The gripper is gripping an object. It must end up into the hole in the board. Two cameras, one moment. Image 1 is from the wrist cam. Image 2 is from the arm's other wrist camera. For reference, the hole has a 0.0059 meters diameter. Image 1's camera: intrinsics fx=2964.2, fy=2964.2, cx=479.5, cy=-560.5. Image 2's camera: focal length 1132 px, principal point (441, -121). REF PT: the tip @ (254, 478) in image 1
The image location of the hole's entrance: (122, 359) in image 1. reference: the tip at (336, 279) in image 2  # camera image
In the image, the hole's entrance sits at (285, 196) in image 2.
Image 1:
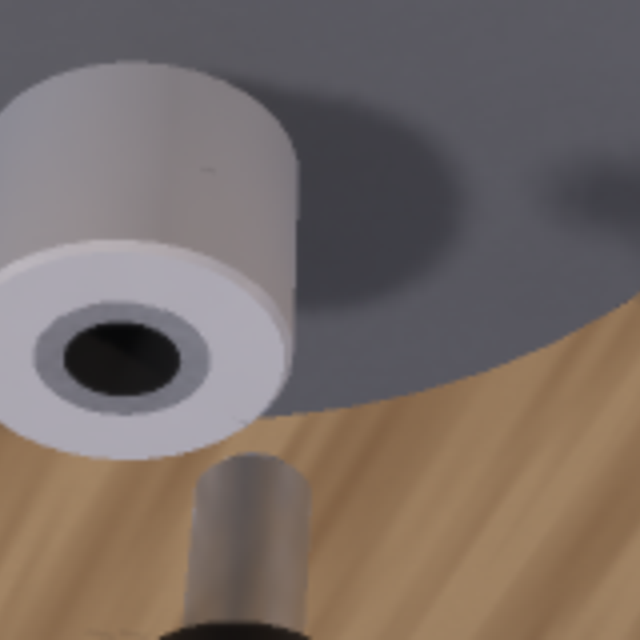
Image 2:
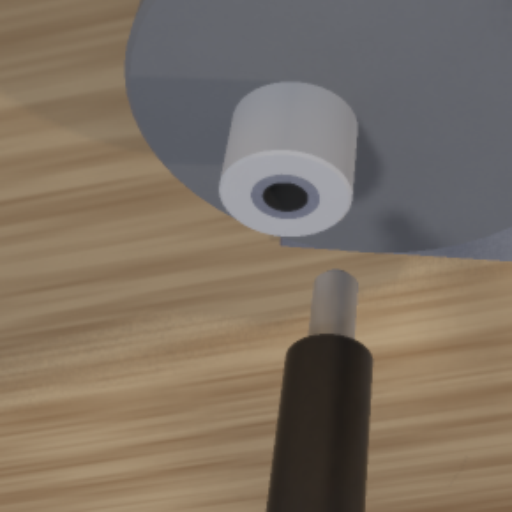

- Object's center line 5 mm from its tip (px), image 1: (247, 571)
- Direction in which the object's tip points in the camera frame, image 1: [0.00, -0.56, 0.83]
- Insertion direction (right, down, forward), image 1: [-0.03, -0.57, 0.82]
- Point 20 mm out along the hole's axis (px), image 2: (266, 339)
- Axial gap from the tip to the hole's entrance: 10 mm
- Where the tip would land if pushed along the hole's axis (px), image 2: (342, 214)
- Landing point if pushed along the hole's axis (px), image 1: (261, 311)

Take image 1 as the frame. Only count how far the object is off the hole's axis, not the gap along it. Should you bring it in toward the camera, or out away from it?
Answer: Out away from it

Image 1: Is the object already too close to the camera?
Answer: Yes

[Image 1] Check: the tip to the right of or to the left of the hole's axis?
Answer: Right

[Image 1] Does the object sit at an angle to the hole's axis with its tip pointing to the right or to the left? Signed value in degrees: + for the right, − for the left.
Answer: +1.6
